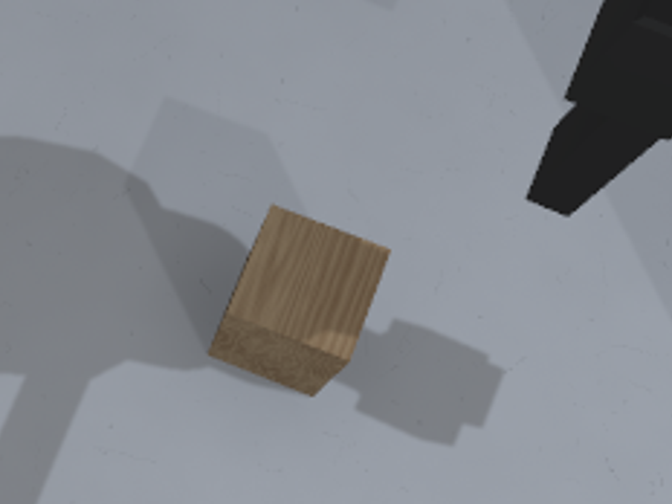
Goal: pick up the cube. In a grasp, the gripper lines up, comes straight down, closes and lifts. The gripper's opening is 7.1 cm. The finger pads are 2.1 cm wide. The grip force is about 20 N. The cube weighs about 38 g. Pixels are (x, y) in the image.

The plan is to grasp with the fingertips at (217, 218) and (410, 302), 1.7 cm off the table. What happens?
It's held firmly, and lifts cleanly.
